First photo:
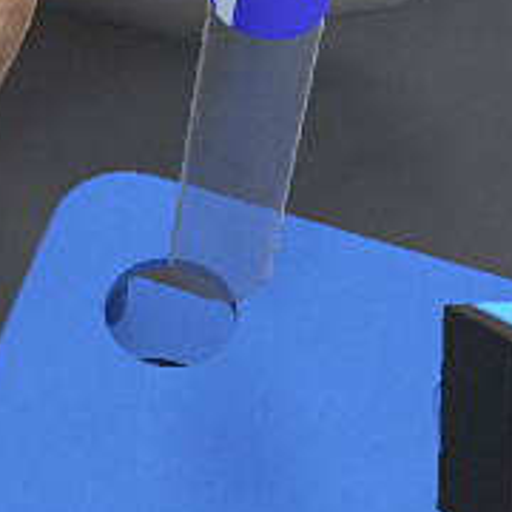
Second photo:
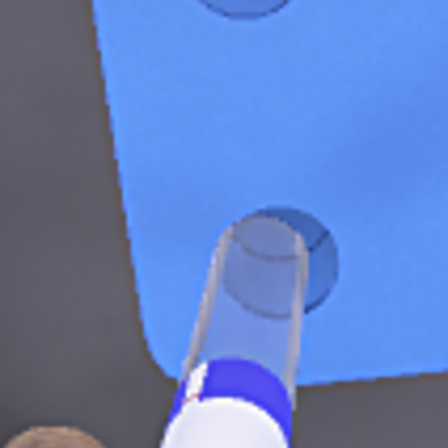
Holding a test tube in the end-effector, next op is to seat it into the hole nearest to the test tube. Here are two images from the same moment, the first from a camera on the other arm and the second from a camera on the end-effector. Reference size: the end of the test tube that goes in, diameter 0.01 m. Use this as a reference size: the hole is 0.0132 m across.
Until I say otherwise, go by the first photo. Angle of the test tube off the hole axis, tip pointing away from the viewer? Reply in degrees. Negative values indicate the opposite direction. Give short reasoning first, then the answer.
Tip at (219, 265)
30 mm back along its center line: (258, 54)
If it were straight, that would be at (251, 68)
The difference has a component of 15.0 px away from the viewer
At about 8.77 px/mm, that's 15.0 / 8.77 = 1.7 mm
Its rear end leans asin(1.7 / 30) = 3° that way, so its tip points toward the viewer
So: -3
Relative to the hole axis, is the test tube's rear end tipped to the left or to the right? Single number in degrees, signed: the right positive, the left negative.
+1
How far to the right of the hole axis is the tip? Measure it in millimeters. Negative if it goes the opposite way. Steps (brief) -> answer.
Tip at (219, 265), hole at (170, 311)
Gap along the axis ≈ 7.9 mm
Pushed straight in, it lands at (211, 311)
Its miss has a component of 40.4 px to the right
Scale that way ≈ 10.16 px/mm
Offset = 40.4 / 10.16 = 4.0 mm
So: +4.0
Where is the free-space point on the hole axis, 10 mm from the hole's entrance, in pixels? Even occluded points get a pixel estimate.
(179, 253)
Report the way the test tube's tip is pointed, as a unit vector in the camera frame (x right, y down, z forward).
[0.01, 0.61, 0.80]
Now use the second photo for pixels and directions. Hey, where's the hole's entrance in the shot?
(279, 264)
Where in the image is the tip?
(261, 258)
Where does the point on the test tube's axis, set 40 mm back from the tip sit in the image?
(230, 425)
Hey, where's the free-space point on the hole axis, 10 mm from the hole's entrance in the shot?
(279, 297)
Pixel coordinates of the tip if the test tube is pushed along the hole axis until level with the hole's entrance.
(262, 233)
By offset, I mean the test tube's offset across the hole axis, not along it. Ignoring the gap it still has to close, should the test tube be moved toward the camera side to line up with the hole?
No
